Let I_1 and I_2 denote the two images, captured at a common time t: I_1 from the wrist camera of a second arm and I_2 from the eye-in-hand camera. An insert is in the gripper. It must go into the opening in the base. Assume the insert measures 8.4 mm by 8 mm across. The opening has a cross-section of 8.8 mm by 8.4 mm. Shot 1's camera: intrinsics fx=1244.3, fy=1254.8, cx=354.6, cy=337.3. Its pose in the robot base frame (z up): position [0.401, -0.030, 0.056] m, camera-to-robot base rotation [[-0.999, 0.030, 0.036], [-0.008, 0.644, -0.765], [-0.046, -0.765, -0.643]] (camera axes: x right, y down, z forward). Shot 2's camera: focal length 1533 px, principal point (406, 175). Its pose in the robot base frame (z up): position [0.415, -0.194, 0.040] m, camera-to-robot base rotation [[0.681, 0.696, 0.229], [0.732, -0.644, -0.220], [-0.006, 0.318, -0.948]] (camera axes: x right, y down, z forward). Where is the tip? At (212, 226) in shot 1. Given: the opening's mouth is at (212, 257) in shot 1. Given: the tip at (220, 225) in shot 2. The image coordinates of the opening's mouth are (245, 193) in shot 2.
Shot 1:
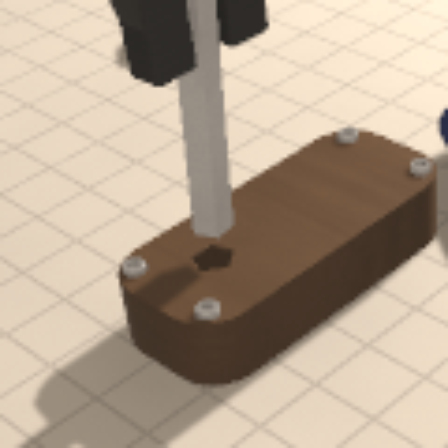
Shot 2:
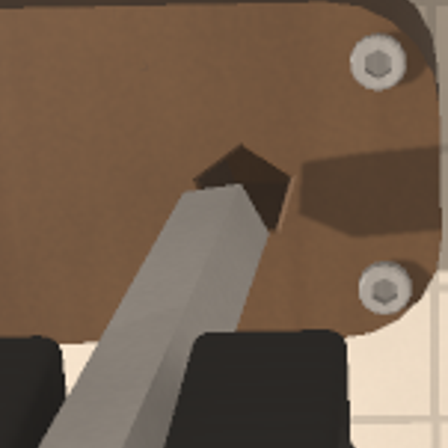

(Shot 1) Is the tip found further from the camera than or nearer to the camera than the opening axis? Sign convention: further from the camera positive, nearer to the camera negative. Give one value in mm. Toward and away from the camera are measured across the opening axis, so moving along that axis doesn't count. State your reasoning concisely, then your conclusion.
Shot 1: tip at (212, 226), opening at (212, 257)
Shot 2: tip at (220, 225), opening at (245, 193)
Let g be the gap along the axis, d the offset away from shot 1's camera, and s the offset to the right in shot 1
s ≈ 0.9 mm
In shot 1 it looks 6.2 mm out along the axis: 0.81 g + 0.58 d = 6.2
In shot 2 it looks 3.3 mm out along the axis: 0.35 g + 0.89 d - 0.29 s = 3.3
Solving: g = 6.7 mm, d = 1.4 mm
Answer: 1.4

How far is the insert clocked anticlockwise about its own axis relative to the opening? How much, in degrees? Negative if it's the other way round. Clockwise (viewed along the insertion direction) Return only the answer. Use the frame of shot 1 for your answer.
-28

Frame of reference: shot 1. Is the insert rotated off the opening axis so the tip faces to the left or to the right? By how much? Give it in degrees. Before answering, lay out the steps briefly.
Tip at (212, 226)
30 mm back along its center line: (199, 97)
If it were straight, that would be at (193, 95)
The difference has a component of 6.6 px to the right
At about 5.31 px/mm, that's 6.6 / 5.31 = 1.2 mm
Its rear end leans asin(1.2 / 30) = 2° that way, so its tip points to the left
Answer: 2 degrees left

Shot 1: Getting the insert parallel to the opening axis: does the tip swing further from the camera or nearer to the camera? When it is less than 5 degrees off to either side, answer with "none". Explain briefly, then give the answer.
Tip at (212, 226)
30 mm back along its center line: (199, 97)
If it were straight, that would be at (193, 95)
The difference has a component of 2.4 px nearer to the camera
At about 2.6 px/mm, that's 2.4 / 2.6 = 0.9 mm
Its rear end leans asin(0.9 / 30) = 2° that way, so its tip points further from the camera
Answer: none
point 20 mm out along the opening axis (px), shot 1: (200, 175)
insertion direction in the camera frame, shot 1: [0.05, 0.76, 0.64]
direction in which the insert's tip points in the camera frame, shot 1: [0.00, 0.75, 0.66]
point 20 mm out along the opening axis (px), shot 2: (219, 275)
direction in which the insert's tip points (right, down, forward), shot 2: [0.02, -0.27, 0.96]
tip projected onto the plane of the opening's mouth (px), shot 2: (228, 200)
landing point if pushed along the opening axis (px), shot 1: (215, 252)

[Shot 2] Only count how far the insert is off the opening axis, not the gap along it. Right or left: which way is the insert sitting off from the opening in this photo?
left
